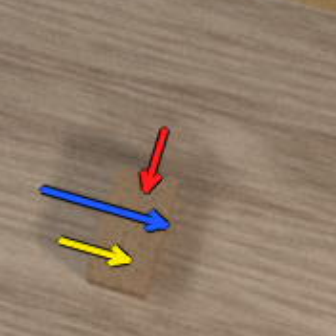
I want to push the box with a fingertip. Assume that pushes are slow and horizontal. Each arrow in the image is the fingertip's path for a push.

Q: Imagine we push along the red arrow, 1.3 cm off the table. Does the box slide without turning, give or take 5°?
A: Yes
